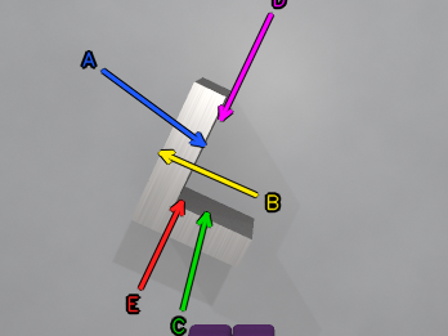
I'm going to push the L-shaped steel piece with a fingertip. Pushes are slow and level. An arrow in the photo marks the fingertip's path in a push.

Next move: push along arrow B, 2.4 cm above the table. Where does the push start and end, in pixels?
From (255, 195) to (161, 153)

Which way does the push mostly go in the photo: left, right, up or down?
left

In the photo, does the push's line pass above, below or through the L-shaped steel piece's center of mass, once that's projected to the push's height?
Above it

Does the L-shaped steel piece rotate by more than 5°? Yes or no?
Yes
